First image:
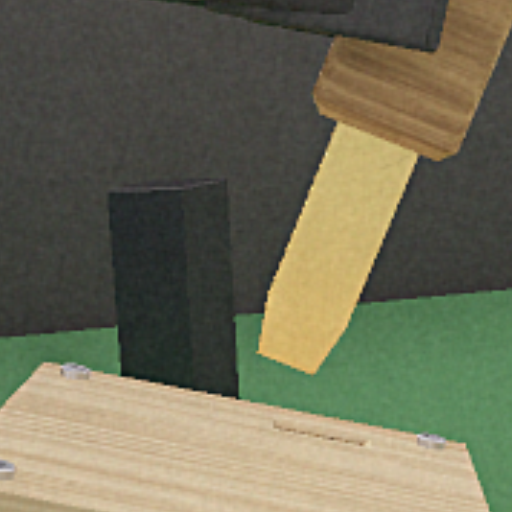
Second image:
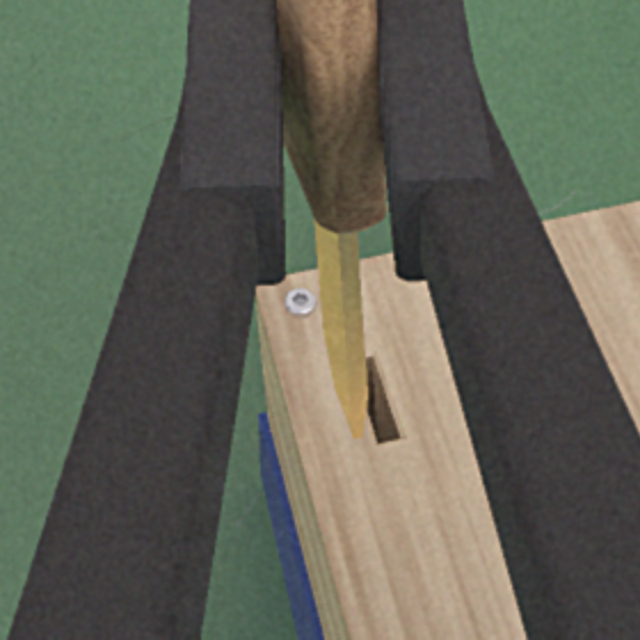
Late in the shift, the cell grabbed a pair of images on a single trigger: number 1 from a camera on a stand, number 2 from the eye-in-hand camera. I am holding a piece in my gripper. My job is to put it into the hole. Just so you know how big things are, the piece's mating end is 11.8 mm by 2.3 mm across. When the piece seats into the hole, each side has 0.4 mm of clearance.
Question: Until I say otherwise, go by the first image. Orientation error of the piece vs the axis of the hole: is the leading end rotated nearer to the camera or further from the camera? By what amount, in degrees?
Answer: 2° further

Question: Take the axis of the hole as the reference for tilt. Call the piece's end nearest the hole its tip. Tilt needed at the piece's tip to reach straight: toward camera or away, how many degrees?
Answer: Toward, 2°

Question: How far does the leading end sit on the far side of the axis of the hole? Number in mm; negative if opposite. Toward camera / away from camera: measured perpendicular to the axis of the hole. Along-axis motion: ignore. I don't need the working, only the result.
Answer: 5

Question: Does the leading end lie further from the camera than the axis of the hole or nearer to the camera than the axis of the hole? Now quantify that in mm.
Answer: 5 mm further

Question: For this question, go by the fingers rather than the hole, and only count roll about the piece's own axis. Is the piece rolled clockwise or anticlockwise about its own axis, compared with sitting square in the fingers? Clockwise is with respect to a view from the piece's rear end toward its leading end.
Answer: Anticlockwise

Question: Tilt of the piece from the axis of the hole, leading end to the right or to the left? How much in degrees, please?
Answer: 11° left
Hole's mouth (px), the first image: (321, 434)
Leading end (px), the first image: (285, 363)
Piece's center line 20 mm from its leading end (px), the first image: (339, 232)
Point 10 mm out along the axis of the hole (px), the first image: (335, 365)
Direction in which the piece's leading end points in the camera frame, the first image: [-0.36, 0.89, 0.28]
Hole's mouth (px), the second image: (375, 395)
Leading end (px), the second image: (348, 412)
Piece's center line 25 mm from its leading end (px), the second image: (336, 249)
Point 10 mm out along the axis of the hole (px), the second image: (373, 347)
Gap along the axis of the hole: 8 mm
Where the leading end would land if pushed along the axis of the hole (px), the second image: (350, 450)
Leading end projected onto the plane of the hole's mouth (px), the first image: (274, 416)
